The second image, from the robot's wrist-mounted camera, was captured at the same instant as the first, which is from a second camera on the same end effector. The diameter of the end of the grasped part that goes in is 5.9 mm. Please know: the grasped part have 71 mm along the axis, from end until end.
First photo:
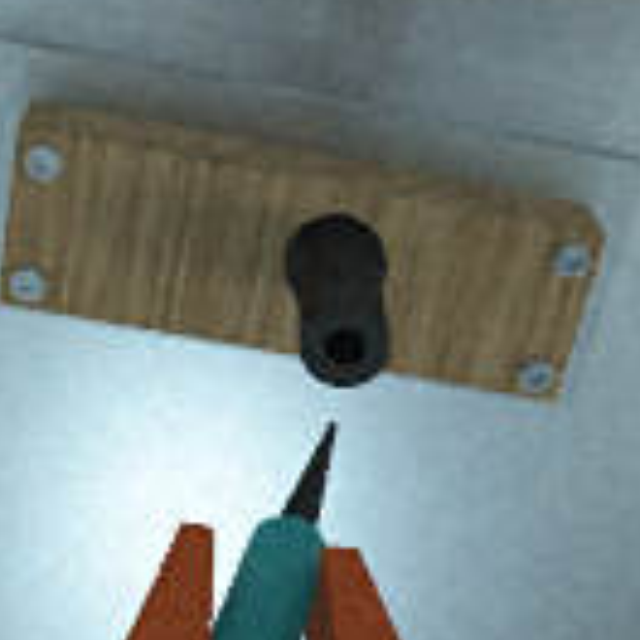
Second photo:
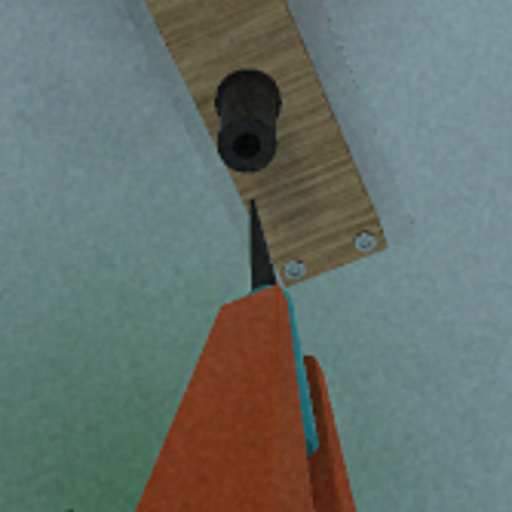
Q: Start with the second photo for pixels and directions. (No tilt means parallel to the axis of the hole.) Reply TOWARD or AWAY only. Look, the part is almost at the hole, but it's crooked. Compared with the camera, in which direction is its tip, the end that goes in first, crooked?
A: TOWARD

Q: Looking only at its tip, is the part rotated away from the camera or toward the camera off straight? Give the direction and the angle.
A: Toward the camera, 10.1°

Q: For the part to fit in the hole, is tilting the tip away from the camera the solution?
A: Yes

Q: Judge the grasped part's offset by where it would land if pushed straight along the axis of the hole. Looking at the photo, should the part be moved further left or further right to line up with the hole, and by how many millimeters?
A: Further left, 1 mm

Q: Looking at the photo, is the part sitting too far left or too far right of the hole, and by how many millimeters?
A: Too far right, 1 mm

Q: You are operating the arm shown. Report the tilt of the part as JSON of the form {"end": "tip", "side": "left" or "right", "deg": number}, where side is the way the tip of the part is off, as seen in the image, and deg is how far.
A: {"end": "tip", "side": "left", "deg": 5.1}

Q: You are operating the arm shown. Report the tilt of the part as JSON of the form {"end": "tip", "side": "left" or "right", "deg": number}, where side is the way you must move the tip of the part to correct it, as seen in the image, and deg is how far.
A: {"end": "tip", "side": "right", "deg": 5.1}

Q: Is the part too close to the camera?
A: No.

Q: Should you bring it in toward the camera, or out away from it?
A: In toward the camera

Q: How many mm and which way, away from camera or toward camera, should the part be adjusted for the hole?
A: 3 mm toward the camera.
